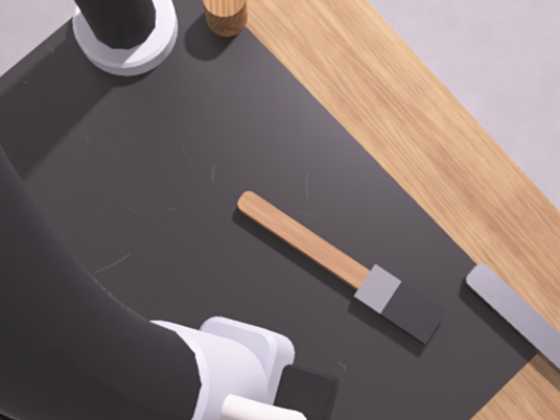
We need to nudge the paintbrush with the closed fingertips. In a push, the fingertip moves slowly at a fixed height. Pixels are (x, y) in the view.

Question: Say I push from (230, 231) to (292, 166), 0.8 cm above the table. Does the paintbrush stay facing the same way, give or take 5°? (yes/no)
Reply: no
